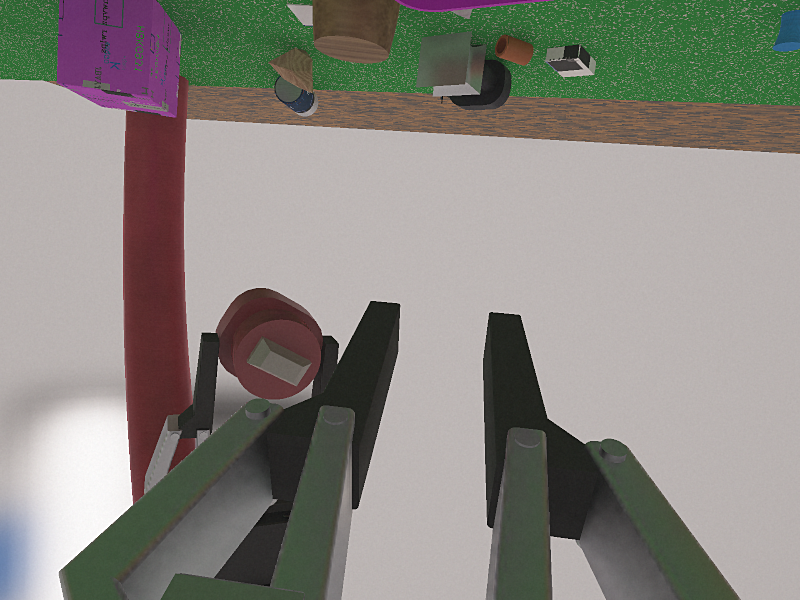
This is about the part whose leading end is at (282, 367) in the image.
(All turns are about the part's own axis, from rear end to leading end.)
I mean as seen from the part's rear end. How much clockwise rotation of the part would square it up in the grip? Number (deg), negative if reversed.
26

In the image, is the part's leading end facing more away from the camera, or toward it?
toward
